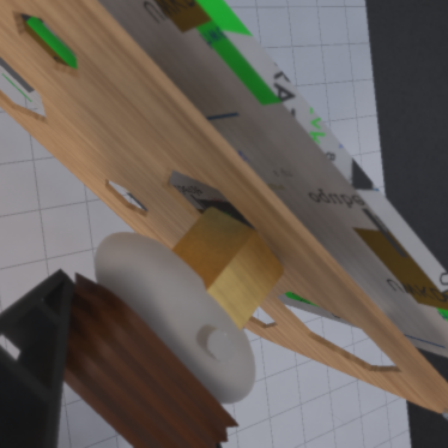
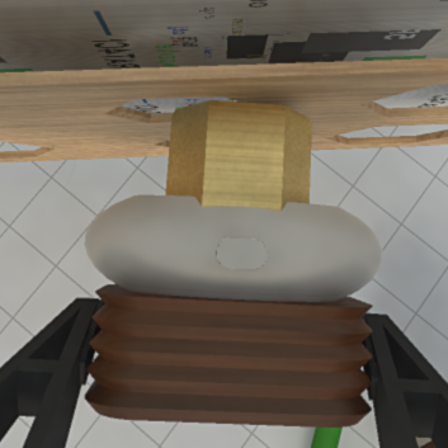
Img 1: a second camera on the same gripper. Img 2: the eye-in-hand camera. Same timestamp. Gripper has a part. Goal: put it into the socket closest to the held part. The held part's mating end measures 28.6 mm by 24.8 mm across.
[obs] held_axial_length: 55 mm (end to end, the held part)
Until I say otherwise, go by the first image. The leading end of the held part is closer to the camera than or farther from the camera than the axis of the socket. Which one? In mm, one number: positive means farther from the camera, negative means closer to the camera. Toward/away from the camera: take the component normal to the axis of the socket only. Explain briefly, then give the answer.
The first image: tip at [240, 242], socket at [207, 207]
The second image: tip at [242, 113], socket at [182, 111]
Let g be the gap along the axis, d the offset away from the first image's camera, and s the offset to the right in the first image
s ≈ 12.3 mm
In the first image it looks 2.4 mm out along the axis: 0.95 g + 0.31 d - 0.01 s = 2.4
In the second image it looks 12.3 mm across the axis (right is positive): 0.55 d + 0.83 s = 12.3
Solving: g = 1.4 mm, d = 3.8 mm
So: 3.8
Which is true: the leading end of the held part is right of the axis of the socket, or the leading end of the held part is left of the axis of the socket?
Right
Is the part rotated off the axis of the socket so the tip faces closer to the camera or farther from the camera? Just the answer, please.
Farther
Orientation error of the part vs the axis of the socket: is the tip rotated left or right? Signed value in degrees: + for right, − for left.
5
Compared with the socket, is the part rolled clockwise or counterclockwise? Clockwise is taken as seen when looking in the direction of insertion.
Clockwise
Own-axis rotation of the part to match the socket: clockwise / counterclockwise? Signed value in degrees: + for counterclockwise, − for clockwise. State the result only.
2
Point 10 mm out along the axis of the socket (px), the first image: [185, 237]
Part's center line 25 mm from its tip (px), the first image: [181, 315]
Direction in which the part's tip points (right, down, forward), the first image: [0.65, -0.68, 0.34]
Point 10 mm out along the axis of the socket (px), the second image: [183, 159]
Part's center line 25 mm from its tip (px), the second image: [235, 239]
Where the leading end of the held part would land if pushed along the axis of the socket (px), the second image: [242, 106]
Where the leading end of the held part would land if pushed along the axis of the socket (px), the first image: [243, 238]
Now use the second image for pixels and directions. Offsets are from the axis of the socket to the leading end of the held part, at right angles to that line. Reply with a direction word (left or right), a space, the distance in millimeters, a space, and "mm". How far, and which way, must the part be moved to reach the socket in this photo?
left 12.5 mm
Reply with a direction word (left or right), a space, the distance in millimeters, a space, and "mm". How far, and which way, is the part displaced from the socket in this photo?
right 12.5 mm
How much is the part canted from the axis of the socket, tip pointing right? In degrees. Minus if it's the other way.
6
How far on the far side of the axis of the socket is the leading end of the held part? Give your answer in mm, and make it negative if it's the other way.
-3.2
